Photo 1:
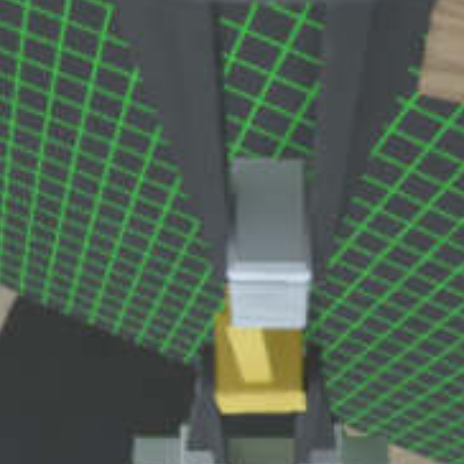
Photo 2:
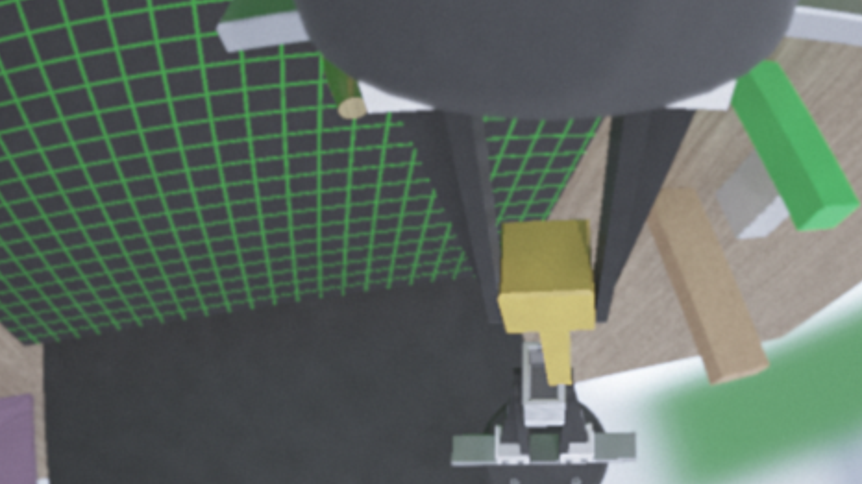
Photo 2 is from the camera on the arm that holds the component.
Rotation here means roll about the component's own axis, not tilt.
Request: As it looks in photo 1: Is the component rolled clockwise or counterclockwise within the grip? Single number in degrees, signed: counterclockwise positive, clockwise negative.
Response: 0
